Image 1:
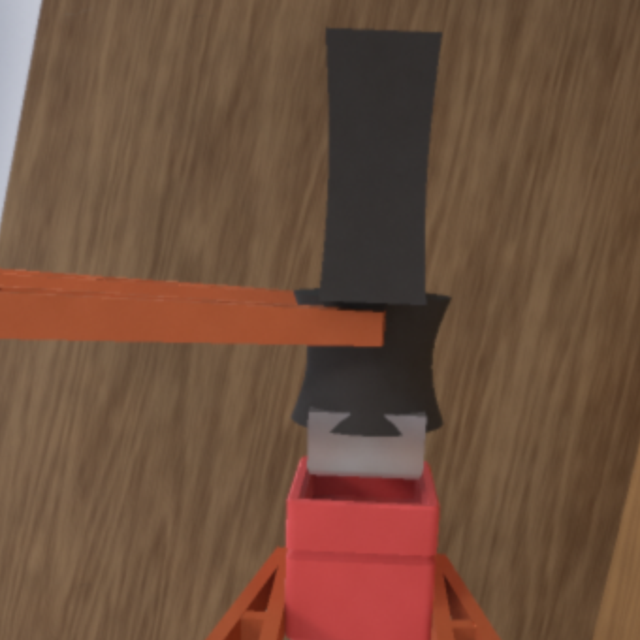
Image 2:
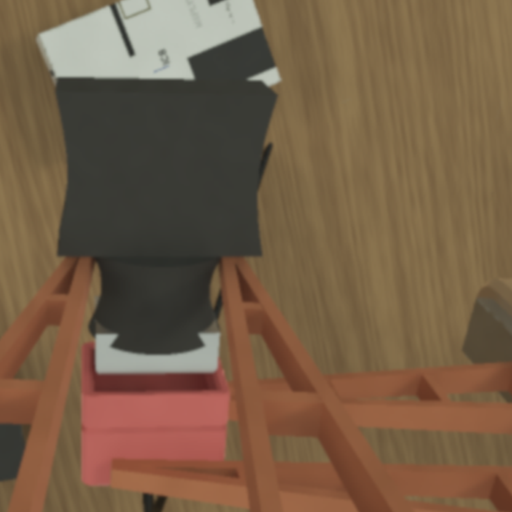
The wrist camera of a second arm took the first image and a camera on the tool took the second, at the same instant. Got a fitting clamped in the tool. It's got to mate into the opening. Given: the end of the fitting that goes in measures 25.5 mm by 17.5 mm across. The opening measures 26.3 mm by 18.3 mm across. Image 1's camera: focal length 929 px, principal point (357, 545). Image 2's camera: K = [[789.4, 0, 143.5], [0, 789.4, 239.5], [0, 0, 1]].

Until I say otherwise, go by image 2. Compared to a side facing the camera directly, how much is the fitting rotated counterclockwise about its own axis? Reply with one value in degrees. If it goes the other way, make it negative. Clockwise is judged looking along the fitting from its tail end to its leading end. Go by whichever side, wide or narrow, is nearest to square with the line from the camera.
6
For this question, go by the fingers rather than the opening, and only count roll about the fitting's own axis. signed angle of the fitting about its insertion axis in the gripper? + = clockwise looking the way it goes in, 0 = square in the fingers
-6°
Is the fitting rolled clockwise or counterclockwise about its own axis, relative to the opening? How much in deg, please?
0 degrees
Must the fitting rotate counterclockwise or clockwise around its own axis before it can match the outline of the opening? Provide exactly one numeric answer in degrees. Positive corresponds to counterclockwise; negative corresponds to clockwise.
0
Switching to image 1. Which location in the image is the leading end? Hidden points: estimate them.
(365, 458)
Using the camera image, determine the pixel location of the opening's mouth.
(364, 478)
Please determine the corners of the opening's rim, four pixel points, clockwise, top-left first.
(314, 458), (416, 462), (423, 502), (303, 497)
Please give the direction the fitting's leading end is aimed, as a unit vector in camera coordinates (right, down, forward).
[-0.04, 0.95, 0.32]
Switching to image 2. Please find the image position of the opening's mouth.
(152, 366)
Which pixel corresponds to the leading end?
(153, 353)
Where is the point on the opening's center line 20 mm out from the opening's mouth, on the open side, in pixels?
(155, 284)
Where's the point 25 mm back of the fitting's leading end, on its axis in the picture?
(157, 248)
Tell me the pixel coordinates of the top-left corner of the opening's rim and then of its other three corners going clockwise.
(92, 346), (205, 345), (218, 388), (93, 390)
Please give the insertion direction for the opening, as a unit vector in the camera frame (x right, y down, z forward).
[-0.03, 0.93, 0.38]
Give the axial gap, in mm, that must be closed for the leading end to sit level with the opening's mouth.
3.4 mm
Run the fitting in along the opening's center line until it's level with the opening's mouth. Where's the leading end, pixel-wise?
(152, 366)
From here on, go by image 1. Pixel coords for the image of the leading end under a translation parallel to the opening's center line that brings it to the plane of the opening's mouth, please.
(364, 478)
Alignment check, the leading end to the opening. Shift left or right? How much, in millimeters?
0.0 mm
